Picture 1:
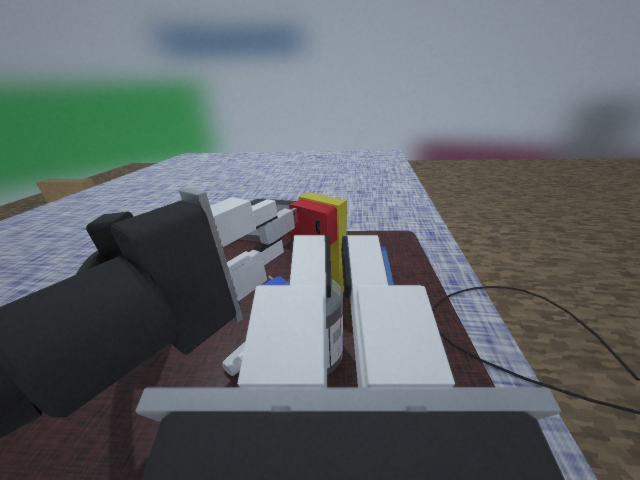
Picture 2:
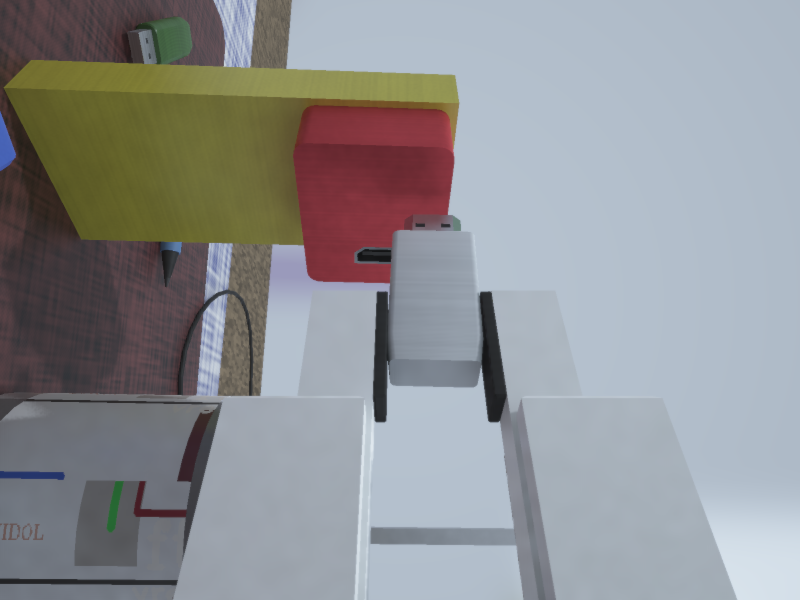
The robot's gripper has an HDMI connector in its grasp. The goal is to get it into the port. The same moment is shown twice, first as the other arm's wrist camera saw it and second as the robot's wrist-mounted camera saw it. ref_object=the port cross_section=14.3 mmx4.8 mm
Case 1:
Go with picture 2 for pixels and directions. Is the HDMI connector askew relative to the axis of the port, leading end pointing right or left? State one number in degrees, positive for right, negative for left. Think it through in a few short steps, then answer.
Leading end at (432, 220)
30 mm back along its center line: (433, 313)
If it were straight, that would be at (438, 311)
The difference has a component of 4.4 px left
At about 4.67 px/mm, that's 4.4 / 4.67 = 0.9 mm
Its tail end leans asin(0.9 / 30) = 2° that way, so its leading end points right
=> 2
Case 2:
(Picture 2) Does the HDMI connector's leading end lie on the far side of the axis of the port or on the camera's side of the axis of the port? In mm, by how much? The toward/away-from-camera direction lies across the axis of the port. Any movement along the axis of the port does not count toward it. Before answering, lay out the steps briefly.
Picture 2: leading end at (432, 220), port at (382, 255)
Picture 1: leading end at (295, 214), port at (317, 227)
Let g be the gap along the axis, d the offset away from picture 2's camera, and s the offset to the right in picture 2
s ≈ 13.5 mm
In picture 2 it looks -9.1 mm out along the axis: 0.68 g + 0.73 d - 0.05 s = -9.1
In picture 1 it looks 10.9 mm out along the axis: 0.71 g - 0.57 d - 0.42 s = 10.9
Solving: g = 8.1 mm, d = -19.0 mm
=> camera's side, 19.0 mm
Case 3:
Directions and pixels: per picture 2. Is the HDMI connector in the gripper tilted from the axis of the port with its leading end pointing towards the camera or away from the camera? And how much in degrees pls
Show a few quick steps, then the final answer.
If it were straight, the HDMI connector would be seen about 40° from end-on
It's seen about 41° from end-on
Its tail end leans 41 - 40 = 1° away from the camera, so its leading end points towards the camera
=> towards, 1 deg
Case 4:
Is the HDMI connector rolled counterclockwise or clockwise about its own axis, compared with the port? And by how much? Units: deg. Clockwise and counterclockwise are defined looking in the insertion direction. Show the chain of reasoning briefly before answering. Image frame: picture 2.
Across its leading end, its midline runs from (404, 220) to (460, 221)
Matched to the port, that would run from (404, 219) to (460, 222)
So it's rolled about 2° counterclockwise
=> counterclockwise, 2 deg
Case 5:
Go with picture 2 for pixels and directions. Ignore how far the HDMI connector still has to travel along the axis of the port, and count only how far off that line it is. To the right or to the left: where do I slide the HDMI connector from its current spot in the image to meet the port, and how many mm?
To the left, 13.5 mm
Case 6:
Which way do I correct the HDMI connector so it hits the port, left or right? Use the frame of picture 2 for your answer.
left
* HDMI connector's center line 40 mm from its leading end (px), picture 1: (267, 232)
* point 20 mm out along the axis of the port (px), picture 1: (305, 235)
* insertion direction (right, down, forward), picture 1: [0.58, -0.43, 0.69]
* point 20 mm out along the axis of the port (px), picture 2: (380, 307)
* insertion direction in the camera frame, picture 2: [0.00, -0.74, 0.67]
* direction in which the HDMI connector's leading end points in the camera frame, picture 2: [0.03, -0.75, 0.66]
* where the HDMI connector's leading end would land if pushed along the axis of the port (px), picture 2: (431, 200)
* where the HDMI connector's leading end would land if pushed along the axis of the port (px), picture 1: (301, 211)
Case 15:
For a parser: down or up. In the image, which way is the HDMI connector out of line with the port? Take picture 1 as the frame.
up
